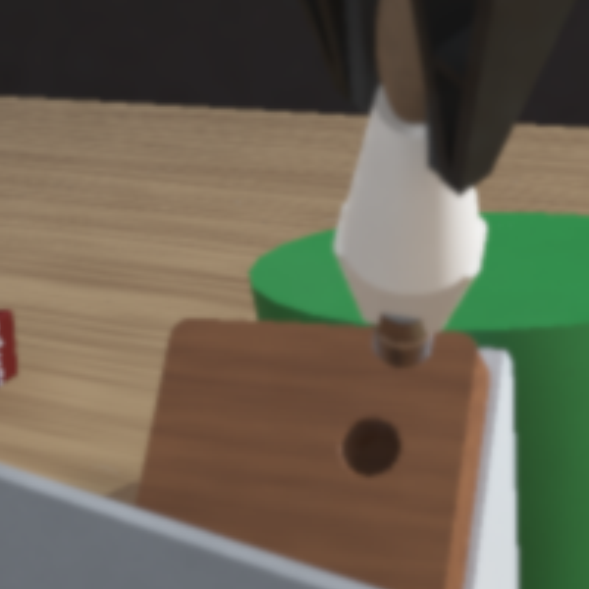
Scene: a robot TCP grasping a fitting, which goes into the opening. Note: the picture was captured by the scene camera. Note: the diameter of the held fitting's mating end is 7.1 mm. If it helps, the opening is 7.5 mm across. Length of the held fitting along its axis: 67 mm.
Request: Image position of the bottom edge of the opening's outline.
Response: [372, 475]

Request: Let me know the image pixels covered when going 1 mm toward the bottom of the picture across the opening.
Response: 7.7

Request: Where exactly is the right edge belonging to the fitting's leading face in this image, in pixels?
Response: [431, 344]

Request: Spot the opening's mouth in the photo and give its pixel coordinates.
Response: [370, 446]

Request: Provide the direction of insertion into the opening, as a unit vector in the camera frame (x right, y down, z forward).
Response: [0.38, 0.43, 0.82]

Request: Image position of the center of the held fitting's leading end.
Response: [401, 344]

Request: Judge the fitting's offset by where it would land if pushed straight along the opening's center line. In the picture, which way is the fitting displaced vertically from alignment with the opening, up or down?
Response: Up

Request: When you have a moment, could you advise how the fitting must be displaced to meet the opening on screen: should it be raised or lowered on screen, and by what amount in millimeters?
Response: Lowered, 8.9 mm

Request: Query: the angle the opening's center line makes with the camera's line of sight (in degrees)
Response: 24 degrees

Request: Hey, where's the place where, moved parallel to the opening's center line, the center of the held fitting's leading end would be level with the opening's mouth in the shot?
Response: [419, 371]

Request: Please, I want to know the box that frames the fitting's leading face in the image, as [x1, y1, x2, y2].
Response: [372, 320, 431, 369]

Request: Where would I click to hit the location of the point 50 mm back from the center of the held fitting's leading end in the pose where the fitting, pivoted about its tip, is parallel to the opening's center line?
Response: [281, 155]

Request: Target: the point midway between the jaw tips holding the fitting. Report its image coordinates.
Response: [410, 130]

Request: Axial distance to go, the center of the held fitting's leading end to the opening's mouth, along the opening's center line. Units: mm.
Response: 9.2 mm

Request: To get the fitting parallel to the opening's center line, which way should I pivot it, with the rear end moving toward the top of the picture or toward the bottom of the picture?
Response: Down

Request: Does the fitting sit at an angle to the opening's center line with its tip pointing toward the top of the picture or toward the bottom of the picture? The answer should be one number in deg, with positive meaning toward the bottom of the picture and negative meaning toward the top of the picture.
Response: 9

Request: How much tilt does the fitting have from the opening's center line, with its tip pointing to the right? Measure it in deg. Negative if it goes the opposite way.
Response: -16

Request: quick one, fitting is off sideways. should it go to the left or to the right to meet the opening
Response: to the left
